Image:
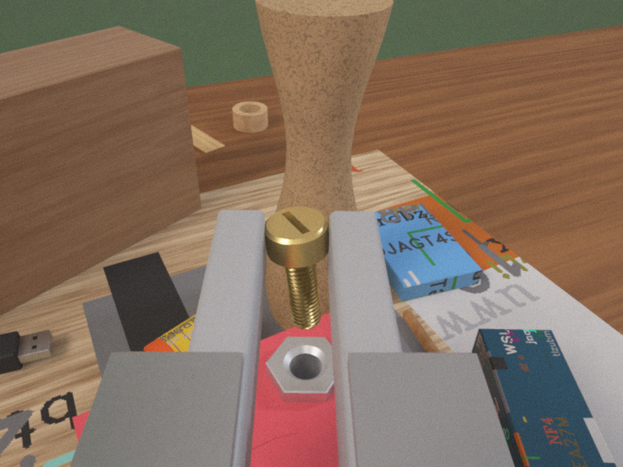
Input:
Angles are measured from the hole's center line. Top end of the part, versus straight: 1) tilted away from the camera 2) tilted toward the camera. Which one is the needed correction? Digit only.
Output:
2

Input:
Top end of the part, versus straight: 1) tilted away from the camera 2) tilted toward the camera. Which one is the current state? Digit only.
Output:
1

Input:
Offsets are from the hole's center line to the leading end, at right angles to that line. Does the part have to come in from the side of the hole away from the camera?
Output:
Yes

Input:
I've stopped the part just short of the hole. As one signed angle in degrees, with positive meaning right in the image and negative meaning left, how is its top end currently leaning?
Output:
-5.6°
